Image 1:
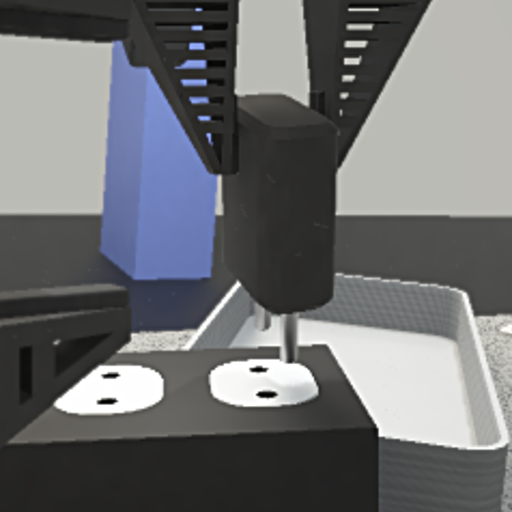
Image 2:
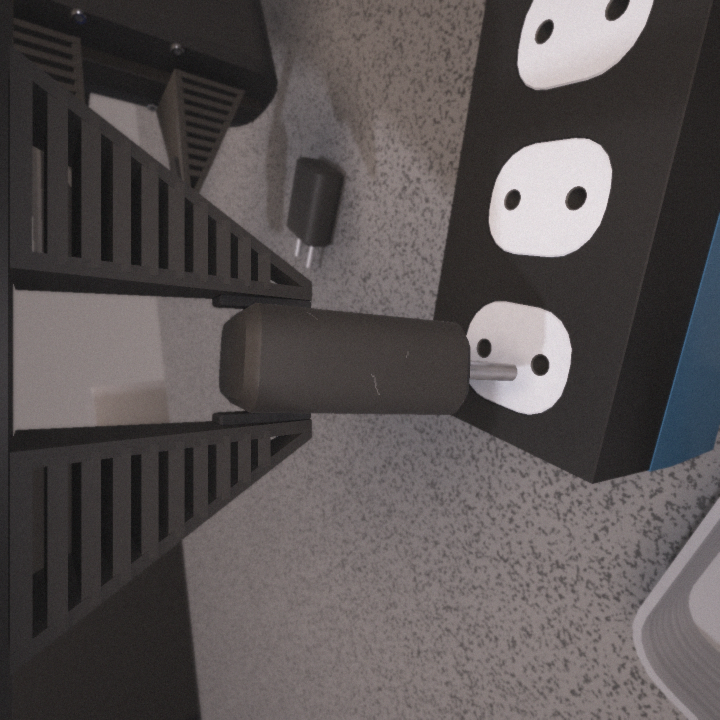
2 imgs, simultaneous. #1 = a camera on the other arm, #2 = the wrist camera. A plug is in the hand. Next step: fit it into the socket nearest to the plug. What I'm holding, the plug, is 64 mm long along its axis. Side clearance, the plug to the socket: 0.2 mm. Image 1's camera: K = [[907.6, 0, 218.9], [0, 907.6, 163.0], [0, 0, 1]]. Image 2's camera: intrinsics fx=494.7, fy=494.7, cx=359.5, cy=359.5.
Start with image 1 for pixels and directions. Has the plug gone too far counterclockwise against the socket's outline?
Yes

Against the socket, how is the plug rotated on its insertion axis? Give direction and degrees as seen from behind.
Anticlockwise 14°

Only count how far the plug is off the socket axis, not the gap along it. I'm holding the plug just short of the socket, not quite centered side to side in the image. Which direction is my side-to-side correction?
Leftward.

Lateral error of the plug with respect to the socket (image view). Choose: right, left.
Right

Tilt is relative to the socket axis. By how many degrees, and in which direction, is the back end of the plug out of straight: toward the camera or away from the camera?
11°, toward the camera

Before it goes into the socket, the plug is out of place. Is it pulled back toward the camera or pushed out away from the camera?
Pushed out

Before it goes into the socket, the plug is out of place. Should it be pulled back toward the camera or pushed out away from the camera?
Pulled back

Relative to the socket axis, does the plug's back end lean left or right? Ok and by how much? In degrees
1° right
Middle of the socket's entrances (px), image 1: (262,381)
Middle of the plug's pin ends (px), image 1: (275,343)
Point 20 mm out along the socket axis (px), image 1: (261,307)
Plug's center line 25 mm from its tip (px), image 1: (276,257)
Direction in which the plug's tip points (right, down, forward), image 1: [0.01, 0.95, 0.30]
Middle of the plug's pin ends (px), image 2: (487,371)
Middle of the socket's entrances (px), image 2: (510,356)
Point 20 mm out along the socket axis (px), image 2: (456,355)
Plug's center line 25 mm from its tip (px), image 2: (400,366)
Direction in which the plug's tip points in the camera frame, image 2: [0.92, 0.05, 0.39]
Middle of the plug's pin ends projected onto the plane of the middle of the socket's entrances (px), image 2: (512,371)
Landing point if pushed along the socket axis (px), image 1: (275,378)

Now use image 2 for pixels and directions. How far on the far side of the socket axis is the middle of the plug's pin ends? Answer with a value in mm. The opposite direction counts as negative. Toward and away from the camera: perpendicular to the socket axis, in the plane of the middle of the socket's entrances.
-1

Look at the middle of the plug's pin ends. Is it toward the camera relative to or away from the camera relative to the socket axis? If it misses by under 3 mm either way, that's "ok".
ok
